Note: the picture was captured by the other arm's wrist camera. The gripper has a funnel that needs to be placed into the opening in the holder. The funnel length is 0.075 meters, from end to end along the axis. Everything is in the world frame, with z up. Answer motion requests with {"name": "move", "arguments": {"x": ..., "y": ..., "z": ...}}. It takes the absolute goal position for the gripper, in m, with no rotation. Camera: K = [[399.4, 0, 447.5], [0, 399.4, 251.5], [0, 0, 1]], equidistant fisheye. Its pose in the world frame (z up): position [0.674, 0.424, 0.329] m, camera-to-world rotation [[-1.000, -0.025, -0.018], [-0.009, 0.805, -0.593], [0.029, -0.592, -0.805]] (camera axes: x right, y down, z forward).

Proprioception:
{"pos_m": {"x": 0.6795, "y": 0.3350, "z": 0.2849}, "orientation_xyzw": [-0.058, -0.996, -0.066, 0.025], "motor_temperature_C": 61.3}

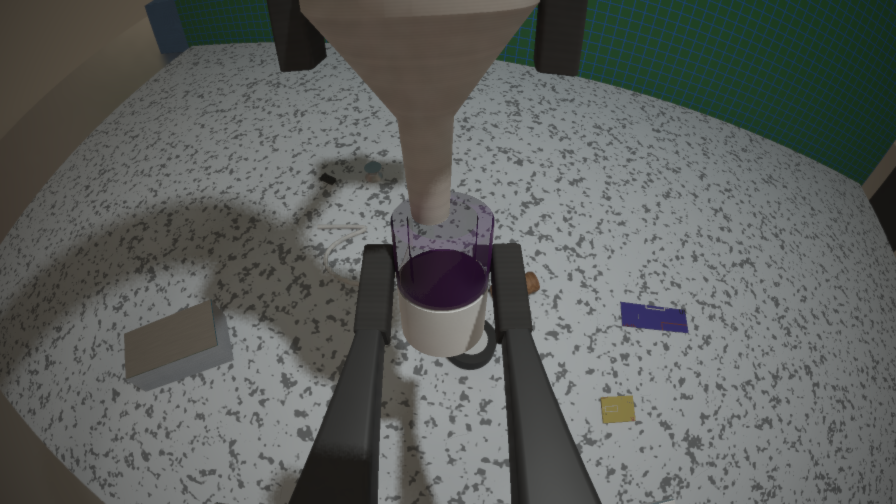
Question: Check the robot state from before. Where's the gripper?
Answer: {"x": 0.6795, "y": 0.3350, "z": 0.2849}

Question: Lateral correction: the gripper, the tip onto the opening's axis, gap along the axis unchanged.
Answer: {"name": "move", "arguments": {"x": 0.6758, "y": 0.3366, "z": 0.2854}}
